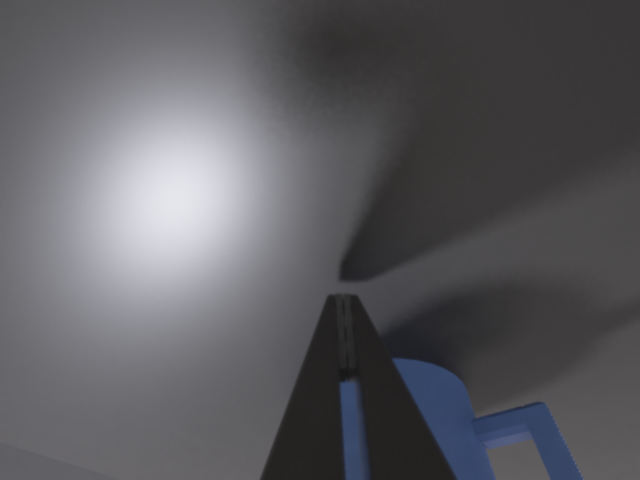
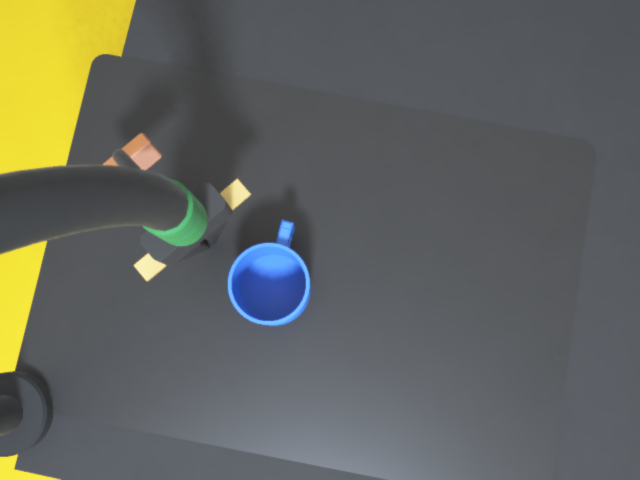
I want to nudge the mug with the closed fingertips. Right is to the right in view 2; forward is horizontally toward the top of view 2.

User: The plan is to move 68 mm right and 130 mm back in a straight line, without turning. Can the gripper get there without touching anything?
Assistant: No.
